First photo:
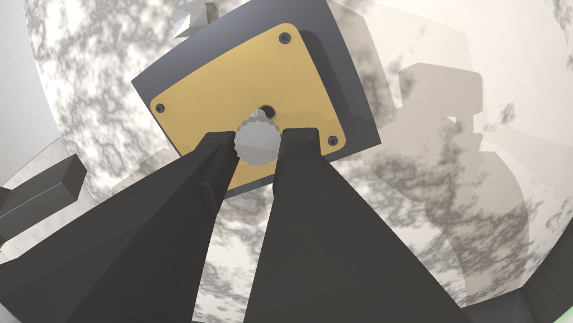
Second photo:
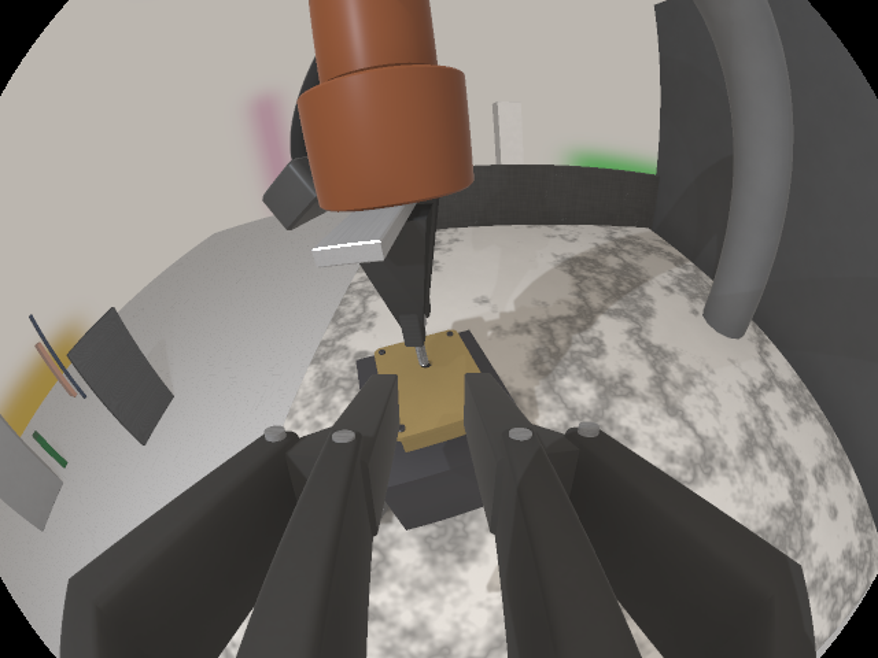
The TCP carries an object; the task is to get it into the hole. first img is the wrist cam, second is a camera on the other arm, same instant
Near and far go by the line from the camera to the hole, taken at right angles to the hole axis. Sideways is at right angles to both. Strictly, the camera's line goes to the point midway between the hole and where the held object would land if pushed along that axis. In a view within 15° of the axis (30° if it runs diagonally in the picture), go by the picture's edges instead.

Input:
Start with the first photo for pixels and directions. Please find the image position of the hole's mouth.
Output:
(266, 114)
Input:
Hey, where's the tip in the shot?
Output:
(258, 115)
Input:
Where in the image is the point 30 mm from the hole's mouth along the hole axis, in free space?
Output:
(253, 150)
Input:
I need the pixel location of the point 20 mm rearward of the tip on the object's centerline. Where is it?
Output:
(258, 132)
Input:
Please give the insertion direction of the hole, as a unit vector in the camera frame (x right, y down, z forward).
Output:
[0.07, -0.52, 0.85]
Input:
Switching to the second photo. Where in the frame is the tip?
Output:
(424, 363)
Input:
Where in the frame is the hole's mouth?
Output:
(425, 363)
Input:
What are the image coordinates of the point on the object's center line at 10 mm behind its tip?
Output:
(420, 349)
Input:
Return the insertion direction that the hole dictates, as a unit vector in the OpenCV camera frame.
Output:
[0.10, 0.78, 0.62]
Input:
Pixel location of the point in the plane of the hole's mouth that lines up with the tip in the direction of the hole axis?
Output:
(424, 366)
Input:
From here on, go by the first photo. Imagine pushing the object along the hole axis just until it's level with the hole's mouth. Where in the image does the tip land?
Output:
(259, 113)
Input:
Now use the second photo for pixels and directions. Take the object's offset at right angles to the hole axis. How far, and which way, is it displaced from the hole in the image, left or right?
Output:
1.2 mm left
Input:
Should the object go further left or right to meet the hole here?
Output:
right
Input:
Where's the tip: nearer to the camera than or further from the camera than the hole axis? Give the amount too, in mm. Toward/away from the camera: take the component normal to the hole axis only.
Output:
2.7 mm nearer
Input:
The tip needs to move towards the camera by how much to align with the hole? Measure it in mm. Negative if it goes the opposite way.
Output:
-2.7
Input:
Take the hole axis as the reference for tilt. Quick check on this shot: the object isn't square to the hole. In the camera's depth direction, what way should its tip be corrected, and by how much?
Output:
Away from the camera, 11°
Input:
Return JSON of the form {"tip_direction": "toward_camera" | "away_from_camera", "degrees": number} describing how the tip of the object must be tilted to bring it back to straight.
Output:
{"tip_direction": "away_from_camera", "degrees": 11}
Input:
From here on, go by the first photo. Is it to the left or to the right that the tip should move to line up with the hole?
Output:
right
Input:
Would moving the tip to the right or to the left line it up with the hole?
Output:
right
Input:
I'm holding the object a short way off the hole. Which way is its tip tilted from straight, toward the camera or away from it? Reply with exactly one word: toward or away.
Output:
away
